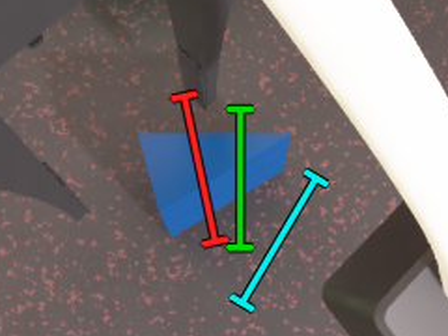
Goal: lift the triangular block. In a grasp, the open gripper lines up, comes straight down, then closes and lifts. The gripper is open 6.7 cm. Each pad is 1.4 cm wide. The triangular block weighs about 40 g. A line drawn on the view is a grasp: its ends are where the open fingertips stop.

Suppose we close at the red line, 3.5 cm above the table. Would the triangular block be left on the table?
No
